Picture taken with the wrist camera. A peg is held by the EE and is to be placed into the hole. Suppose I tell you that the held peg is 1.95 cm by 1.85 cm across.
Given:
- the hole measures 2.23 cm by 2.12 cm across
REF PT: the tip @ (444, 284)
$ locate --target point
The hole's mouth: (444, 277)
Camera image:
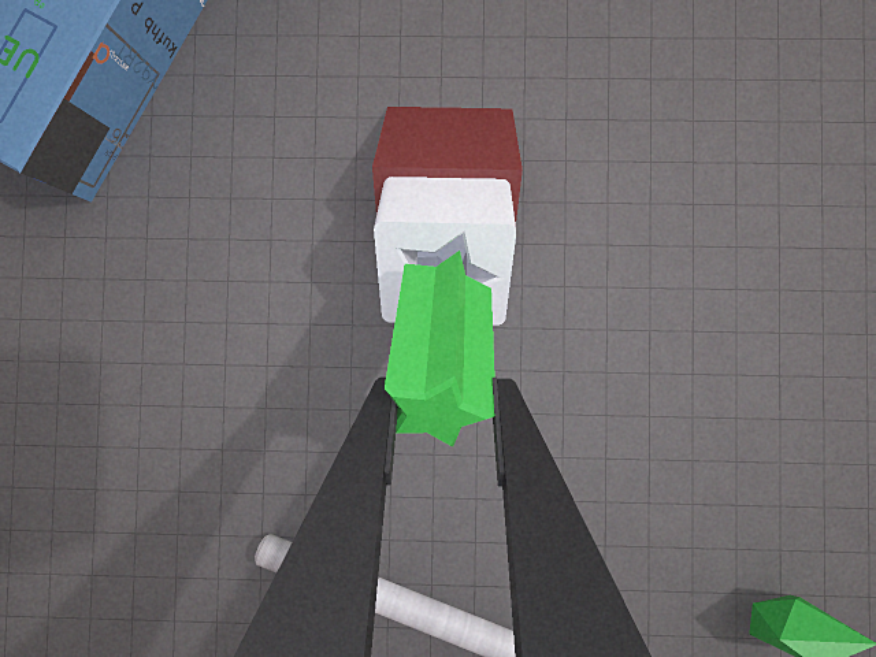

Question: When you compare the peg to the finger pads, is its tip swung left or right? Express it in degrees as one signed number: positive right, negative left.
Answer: +2
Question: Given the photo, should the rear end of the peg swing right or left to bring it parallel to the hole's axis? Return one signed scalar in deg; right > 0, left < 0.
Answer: +1
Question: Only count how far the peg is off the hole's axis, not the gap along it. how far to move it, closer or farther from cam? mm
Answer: farther, 0.7 mm
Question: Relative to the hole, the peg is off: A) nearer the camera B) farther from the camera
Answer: A
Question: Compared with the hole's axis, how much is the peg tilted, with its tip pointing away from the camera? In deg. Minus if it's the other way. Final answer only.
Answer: 0
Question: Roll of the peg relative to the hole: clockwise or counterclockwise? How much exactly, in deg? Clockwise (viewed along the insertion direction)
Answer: 0°
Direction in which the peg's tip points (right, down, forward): [0.05, -0.69, 0.72]
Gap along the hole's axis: 3.3 mm
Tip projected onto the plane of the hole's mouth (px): (444, 275)
